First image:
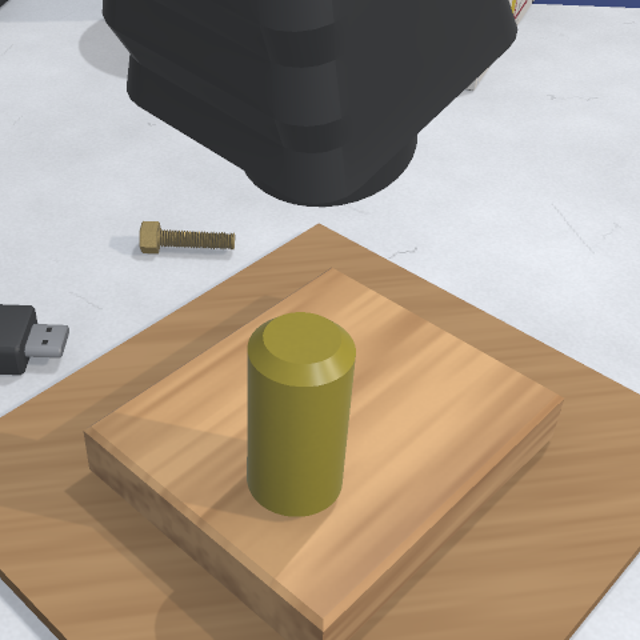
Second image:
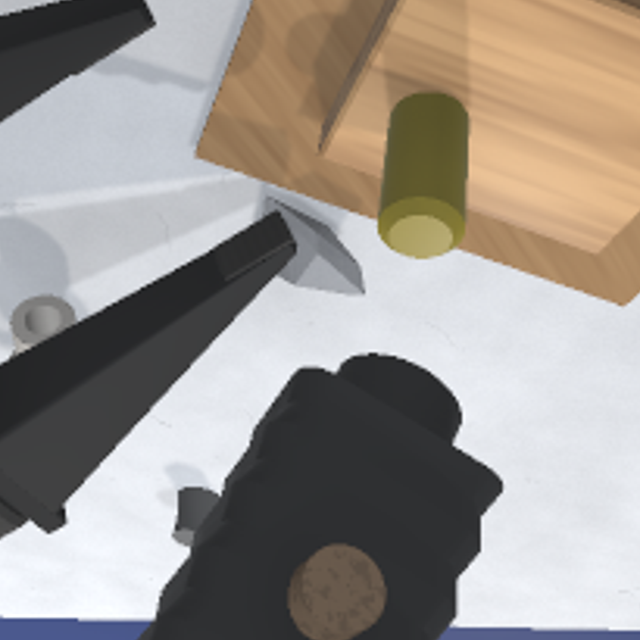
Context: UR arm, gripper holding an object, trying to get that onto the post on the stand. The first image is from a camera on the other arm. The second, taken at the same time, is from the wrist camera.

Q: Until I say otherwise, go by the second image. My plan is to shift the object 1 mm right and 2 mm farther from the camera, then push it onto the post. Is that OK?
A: No. That move goes the wrong way. Tilt the object's tail end 16.8° right, pivoting on its leading end. Move the object 1 mm right and 2 mm closer to the camera. Then slide it straight on.
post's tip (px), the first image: [302, 337]
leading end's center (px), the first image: [326, 141]
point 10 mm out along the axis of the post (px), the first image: [305, 275]
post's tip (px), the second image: [420, 237]
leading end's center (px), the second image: [398, 397]
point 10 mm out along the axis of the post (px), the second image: [416, 285]
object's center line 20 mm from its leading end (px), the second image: [344, 511]
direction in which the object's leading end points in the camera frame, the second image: [0.44, -0.70, 0.56]
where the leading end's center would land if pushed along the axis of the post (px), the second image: [410, 245]
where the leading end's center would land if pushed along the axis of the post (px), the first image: [313, 347]
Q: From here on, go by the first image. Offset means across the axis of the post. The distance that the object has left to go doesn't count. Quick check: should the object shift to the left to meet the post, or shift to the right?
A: It should shift to the left.
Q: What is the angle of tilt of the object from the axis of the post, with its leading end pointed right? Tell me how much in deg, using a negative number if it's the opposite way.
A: 6.7
